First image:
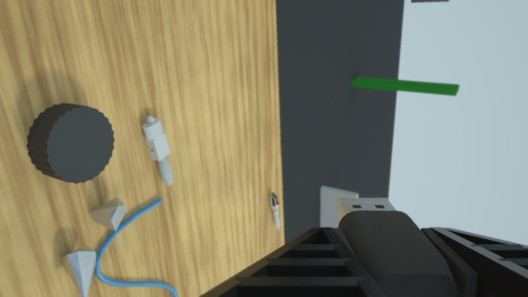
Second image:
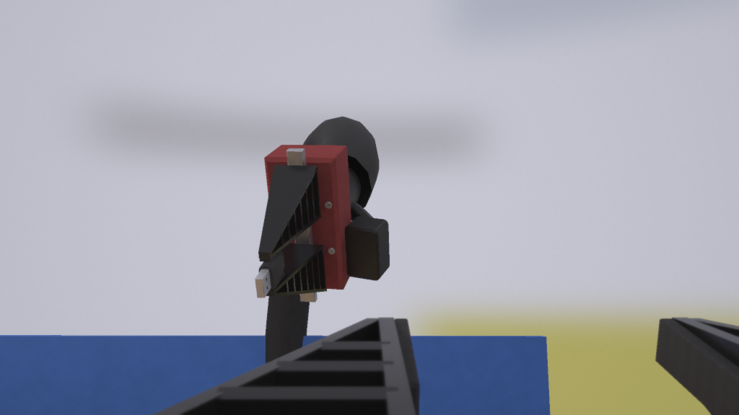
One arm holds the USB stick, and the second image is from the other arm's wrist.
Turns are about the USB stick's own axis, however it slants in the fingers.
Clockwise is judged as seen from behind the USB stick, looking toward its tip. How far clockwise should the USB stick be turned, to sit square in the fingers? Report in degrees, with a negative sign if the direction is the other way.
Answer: 0

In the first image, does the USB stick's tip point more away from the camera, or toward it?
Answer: Away

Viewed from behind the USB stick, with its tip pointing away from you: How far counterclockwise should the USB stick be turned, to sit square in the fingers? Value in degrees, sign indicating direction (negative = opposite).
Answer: 0
